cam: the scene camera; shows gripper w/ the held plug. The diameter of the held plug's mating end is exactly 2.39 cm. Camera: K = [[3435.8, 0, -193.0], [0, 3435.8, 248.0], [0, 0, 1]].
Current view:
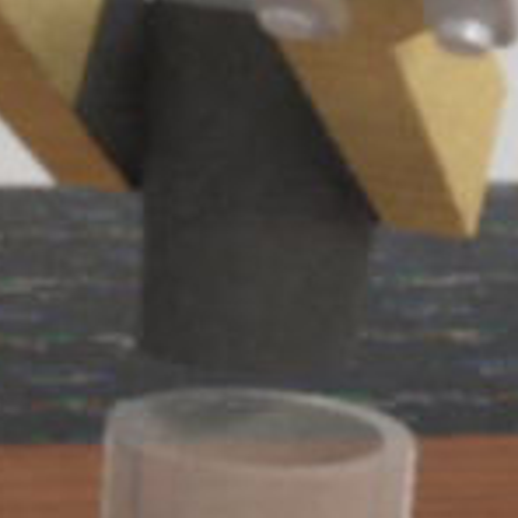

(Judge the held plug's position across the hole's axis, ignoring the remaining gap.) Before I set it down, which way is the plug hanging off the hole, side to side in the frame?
Left

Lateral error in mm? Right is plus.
-1.9 mm

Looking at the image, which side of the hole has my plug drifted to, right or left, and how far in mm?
Left, 1.9 mm

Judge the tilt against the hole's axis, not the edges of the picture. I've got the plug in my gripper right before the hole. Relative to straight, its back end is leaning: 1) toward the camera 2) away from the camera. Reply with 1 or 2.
2

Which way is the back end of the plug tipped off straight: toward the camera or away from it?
The back end is tipped away from the camera.

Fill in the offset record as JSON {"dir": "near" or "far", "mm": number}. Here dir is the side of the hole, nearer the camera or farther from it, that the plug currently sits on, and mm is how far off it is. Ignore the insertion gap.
{"dir": "far", "mm": 5.9}

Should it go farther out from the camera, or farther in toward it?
Farther in toward the camera, 5.9 mm.
